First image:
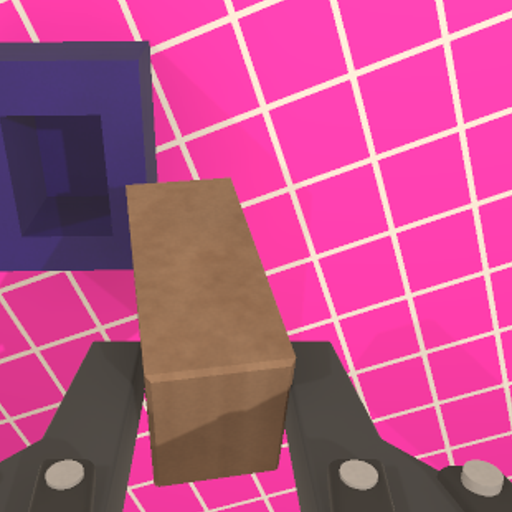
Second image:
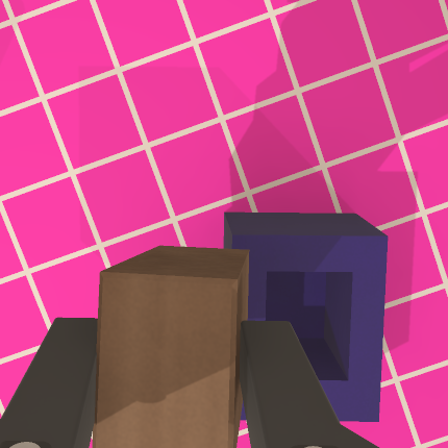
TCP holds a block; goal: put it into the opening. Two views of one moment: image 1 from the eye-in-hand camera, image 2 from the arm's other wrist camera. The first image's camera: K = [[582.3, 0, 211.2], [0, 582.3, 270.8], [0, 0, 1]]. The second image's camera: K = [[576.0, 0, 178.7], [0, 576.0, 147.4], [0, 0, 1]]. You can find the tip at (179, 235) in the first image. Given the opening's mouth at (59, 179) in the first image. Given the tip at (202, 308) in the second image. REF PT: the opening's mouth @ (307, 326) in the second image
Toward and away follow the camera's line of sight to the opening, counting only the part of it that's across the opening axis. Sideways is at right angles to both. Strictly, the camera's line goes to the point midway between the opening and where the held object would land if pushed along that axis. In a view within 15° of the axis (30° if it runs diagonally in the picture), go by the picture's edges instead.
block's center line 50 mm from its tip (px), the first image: (214, 403)
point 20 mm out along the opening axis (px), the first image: (38, 211)
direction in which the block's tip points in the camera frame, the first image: [-0.16, -0.64, 0.75]
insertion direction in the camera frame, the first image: [0.00, -0.49, 0.87]
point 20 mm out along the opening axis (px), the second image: (325, 359)
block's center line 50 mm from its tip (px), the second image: (169, 362)
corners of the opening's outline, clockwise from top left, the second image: (266, 271), (352, 272), (348, 380), (263, 379)
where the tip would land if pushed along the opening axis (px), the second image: (200, 291)
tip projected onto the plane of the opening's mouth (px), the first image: (181, 214)
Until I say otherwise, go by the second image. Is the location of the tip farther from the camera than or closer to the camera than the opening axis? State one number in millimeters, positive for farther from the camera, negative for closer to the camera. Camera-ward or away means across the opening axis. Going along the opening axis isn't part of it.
-19.5
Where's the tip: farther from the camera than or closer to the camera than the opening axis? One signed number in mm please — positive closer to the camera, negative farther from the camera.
19.5
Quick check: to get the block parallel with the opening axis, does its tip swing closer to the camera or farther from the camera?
closer
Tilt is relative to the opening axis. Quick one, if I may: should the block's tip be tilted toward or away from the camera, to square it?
Toward
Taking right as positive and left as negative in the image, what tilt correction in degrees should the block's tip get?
-5°
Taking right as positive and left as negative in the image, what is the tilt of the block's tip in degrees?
5°
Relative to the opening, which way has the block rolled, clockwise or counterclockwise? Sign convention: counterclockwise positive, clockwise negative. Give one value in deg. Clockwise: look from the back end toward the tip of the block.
-1
